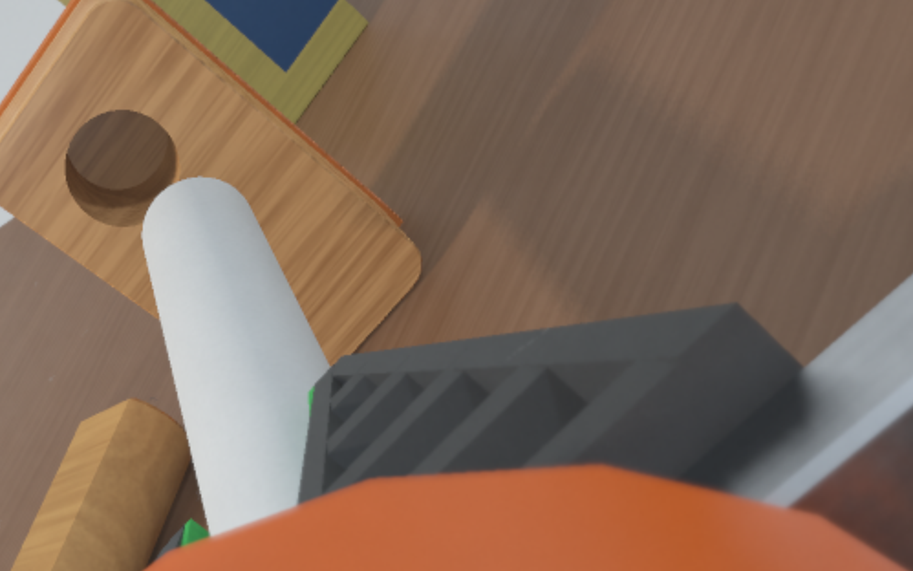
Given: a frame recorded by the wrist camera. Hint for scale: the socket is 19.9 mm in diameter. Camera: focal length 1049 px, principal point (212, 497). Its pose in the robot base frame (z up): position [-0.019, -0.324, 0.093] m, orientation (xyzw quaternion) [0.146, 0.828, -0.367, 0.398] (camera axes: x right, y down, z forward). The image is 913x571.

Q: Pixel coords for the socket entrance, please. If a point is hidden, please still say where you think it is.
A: (122, 169)

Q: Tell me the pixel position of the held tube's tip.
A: (199, 233)

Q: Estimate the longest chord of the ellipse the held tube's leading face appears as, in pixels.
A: 115 px

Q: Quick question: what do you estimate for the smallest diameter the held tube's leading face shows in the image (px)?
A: 108 px

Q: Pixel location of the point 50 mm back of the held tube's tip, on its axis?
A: (248, 371)

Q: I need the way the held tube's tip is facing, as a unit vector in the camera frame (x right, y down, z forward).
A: [-0.14, -0.56, 0.81]

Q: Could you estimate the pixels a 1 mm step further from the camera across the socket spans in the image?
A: 5.9

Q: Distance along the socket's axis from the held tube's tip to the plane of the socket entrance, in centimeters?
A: Can't tell exactly when looking along the axis: probably 0.50 to 2.50 cm. A look from the side would settle it.

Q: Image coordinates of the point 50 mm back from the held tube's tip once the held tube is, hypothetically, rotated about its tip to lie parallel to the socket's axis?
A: (242, 353)

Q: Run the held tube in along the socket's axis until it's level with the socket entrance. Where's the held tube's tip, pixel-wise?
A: (192, 215)

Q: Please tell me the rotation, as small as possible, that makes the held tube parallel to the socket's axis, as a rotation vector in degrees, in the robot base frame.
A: [3, 1, 2]

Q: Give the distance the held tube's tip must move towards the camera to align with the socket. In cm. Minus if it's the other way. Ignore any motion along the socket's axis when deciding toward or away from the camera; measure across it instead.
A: 1.11

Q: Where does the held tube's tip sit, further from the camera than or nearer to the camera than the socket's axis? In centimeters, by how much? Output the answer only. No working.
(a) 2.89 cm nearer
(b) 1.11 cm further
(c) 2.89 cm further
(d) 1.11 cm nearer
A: b

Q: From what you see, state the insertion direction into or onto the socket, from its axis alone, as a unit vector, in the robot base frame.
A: [0.27, -0.96, 0.00]

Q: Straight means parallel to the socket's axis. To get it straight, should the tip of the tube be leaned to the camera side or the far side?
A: Lean it 3° to the far side.
